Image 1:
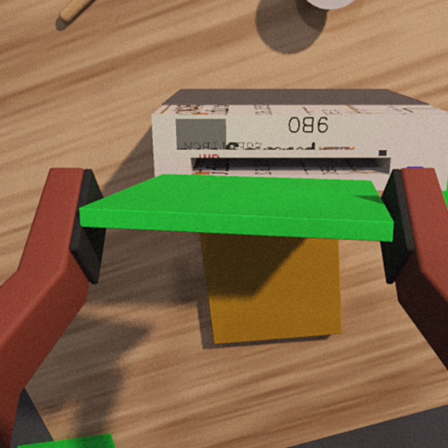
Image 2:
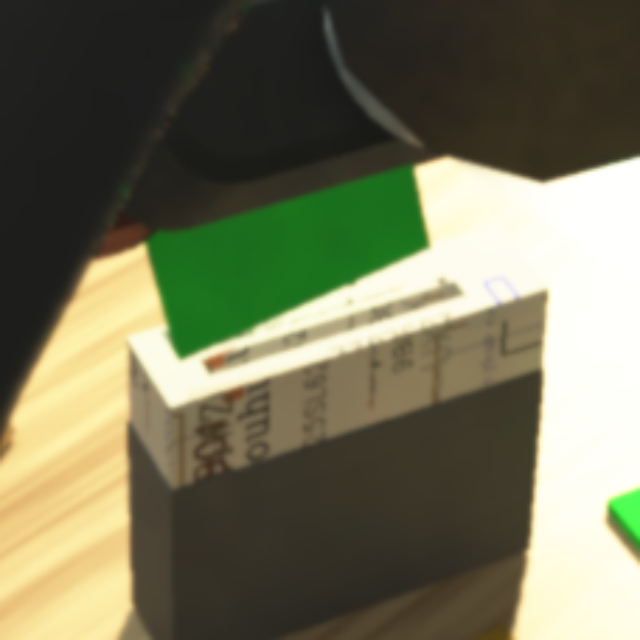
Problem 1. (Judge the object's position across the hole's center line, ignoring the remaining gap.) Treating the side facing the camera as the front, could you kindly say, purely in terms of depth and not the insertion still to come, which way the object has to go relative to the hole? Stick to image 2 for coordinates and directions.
Toward the back
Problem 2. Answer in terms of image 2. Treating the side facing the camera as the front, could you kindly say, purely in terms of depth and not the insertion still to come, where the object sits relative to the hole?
In front of it
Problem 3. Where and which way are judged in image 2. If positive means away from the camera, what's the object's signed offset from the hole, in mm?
-6 mm
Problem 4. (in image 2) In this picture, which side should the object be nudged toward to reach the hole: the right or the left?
It should be nudged toward the right.
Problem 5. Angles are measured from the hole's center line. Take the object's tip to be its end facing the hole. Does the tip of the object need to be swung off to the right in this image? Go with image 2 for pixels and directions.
No.
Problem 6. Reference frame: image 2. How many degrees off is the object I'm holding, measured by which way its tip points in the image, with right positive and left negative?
11°
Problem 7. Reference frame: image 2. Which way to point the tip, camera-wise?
Away from the camera.
